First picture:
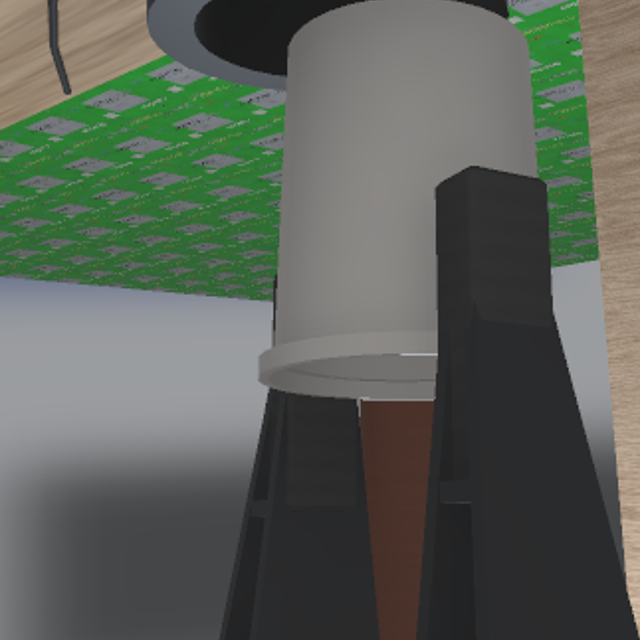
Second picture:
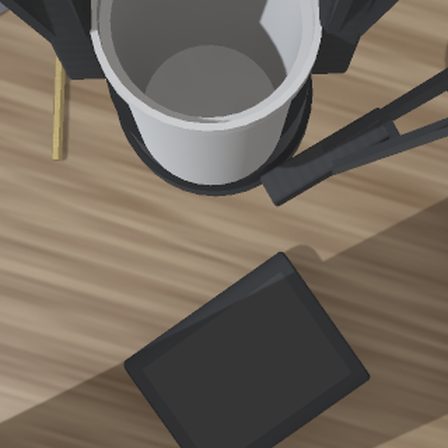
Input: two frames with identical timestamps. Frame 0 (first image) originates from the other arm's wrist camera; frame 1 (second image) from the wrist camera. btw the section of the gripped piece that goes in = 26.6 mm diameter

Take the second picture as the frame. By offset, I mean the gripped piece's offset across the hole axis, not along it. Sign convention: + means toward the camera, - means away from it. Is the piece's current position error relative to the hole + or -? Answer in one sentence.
The error is +.

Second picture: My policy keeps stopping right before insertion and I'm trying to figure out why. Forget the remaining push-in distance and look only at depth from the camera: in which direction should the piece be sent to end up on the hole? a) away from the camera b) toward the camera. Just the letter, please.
a

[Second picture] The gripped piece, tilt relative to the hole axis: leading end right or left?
left

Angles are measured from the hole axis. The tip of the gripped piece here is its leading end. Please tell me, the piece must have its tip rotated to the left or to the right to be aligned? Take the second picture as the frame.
To the right.

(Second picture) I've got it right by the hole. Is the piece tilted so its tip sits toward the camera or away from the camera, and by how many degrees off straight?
Tip toward the camera, 4°

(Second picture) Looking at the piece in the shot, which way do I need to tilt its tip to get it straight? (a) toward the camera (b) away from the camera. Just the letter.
b
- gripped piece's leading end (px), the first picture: (408, 58)
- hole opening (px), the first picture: (330, 31)
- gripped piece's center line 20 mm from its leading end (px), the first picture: (410, 229)
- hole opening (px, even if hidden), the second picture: (208, 64)
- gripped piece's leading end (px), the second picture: (211, 113)
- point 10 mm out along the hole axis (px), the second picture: (204, 43)
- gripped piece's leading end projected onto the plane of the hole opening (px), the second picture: (211, 115)
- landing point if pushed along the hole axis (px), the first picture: (407, 44)

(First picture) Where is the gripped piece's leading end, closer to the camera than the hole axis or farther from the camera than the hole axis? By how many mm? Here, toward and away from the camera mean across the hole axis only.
4 mm farther

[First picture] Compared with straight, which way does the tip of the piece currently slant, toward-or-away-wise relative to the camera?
Away from the camera

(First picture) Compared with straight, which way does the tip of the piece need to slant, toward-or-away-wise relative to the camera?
Toward the camera
